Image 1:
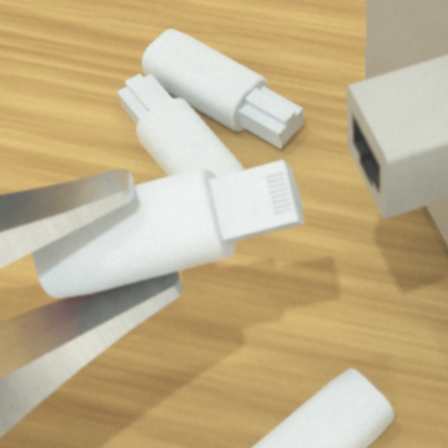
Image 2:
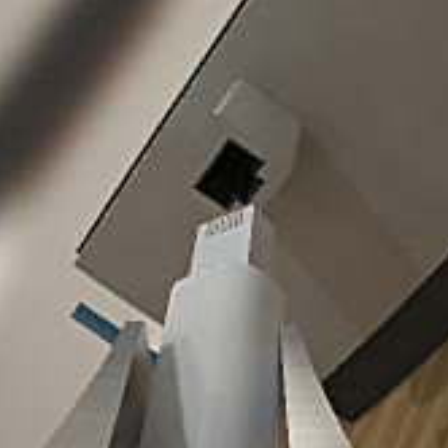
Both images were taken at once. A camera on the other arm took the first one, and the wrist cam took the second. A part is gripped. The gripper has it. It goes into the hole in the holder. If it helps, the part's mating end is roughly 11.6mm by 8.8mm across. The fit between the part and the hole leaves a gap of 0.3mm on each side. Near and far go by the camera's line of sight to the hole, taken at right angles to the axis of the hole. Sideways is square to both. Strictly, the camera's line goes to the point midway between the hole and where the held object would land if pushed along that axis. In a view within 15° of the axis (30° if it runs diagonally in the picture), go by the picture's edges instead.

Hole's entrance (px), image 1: (366, 153)
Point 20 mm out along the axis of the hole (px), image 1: (264, 186)
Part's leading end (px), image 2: (236, 225)
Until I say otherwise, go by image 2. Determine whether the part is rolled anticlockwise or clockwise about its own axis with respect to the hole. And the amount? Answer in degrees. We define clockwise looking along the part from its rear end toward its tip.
25 deg clockwise
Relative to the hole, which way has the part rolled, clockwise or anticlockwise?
Clockwise
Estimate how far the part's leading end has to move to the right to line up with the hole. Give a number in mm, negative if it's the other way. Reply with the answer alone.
-5.1
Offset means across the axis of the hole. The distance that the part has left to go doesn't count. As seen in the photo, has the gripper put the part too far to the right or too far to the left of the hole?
It has put it too far to the right.
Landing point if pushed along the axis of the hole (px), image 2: (249, 192)
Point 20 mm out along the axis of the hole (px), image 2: (206, 221)
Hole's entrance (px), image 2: (228, 175)
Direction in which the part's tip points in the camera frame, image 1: [0.96, -0.23, -0.14]
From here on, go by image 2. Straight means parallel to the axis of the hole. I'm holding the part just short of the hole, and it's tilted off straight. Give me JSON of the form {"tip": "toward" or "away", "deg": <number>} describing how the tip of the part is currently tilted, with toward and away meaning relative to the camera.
{"tip": "toward", "deg": 17}
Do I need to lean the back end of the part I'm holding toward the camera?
Yes.
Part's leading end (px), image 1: (294, 192)
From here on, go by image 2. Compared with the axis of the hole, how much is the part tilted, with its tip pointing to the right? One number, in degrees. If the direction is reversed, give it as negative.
-10
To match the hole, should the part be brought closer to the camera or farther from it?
Closer
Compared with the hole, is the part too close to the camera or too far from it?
Too far
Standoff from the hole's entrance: 14.4 mm
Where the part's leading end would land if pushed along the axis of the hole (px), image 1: (365, 169)
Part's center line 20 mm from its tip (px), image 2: (224, 318)
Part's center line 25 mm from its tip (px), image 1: (170, 225)
